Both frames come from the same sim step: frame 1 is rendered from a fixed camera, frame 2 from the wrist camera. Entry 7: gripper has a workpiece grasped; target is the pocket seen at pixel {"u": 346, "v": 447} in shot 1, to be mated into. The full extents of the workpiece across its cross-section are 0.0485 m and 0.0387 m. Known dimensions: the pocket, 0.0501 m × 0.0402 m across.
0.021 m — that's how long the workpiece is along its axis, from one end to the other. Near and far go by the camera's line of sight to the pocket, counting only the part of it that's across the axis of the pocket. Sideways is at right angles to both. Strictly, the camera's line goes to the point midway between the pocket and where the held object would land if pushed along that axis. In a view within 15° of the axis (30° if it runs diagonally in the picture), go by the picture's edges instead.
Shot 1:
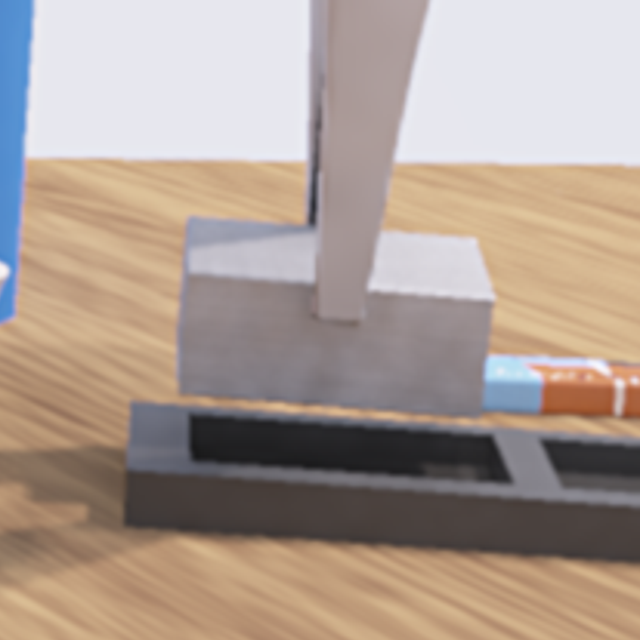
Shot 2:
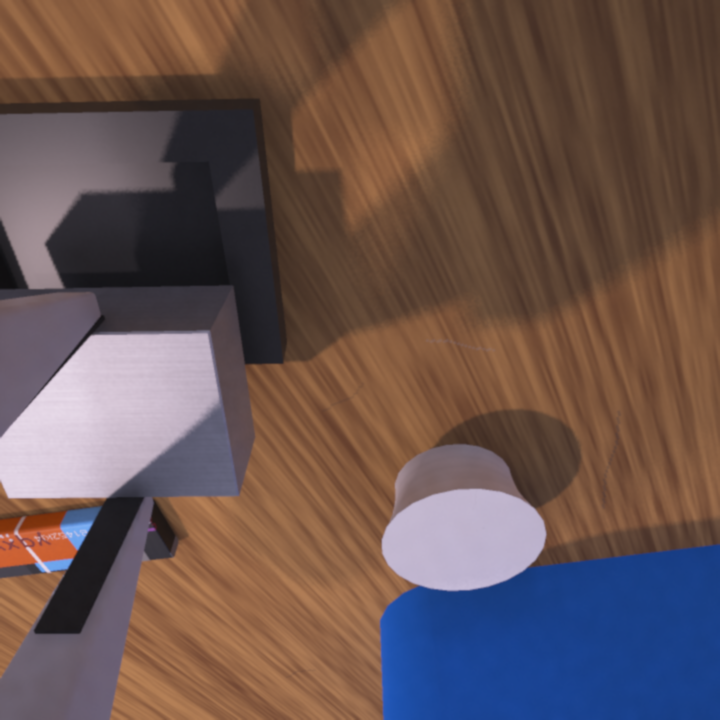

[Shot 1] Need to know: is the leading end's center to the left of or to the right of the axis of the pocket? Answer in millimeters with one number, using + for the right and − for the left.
-4.5

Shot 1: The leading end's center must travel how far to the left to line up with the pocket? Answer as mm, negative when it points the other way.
-4.5

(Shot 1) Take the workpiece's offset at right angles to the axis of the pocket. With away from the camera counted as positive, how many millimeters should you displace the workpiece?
-22.1 mm

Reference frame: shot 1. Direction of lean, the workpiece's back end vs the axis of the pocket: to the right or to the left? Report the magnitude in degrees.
right, 1.2 degrees

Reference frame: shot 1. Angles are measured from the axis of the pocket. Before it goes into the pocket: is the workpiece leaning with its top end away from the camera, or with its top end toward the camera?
toward

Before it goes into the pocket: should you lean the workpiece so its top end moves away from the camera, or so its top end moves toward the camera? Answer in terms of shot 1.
away
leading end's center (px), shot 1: [324, 375]
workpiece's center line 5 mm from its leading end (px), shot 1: [327, 345]
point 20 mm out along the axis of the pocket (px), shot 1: [356, 324]
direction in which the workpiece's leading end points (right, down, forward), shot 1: [-0.08, 0.96, 0.26]
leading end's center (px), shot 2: [136, 367]
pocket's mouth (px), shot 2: [106, 261]
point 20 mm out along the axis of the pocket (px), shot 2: [67, 310]
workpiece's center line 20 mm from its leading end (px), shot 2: [100, 421]
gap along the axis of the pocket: 7.5 mm
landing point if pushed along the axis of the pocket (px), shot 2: [146, 348]
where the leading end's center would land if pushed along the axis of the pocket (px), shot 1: [320, 419]

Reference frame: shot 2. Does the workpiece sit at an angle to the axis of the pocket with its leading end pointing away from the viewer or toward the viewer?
away

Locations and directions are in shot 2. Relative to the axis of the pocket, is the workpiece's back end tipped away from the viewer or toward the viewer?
toward
